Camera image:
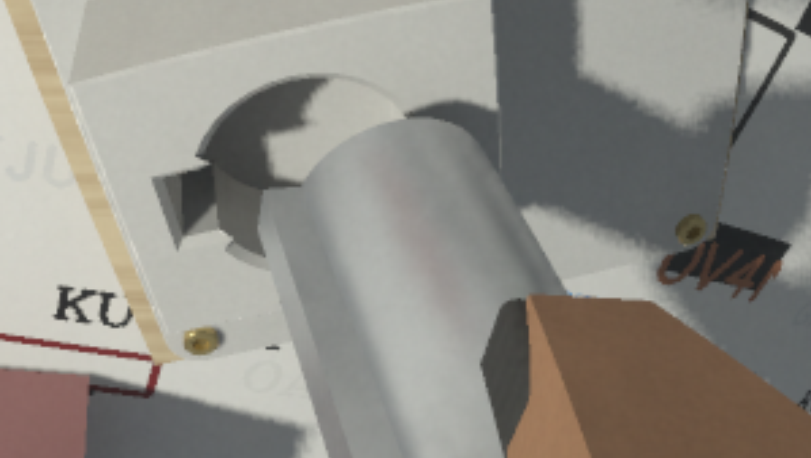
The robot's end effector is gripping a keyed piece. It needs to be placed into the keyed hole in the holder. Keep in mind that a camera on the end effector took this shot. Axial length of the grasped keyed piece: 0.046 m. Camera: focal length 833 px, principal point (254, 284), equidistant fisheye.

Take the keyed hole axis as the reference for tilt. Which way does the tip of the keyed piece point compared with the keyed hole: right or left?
Left
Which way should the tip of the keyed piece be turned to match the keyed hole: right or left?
Right
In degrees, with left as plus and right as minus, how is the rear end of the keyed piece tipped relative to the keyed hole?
-4.4°
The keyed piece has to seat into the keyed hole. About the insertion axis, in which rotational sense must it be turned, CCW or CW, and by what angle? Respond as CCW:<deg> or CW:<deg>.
CCW:16.3
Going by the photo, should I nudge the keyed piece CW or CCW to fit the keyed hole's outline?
Nudge it 16.3° CCW.
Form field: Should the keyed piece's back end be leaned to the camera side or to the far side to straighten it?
The back end should be leaned 10.0° to the camera side.
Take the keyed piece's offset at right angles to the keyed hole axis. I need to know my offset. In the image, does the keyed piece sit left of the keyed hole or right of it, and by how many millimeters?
Right of it, 6.8 mm
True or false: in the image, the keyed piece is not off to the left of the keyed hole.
True
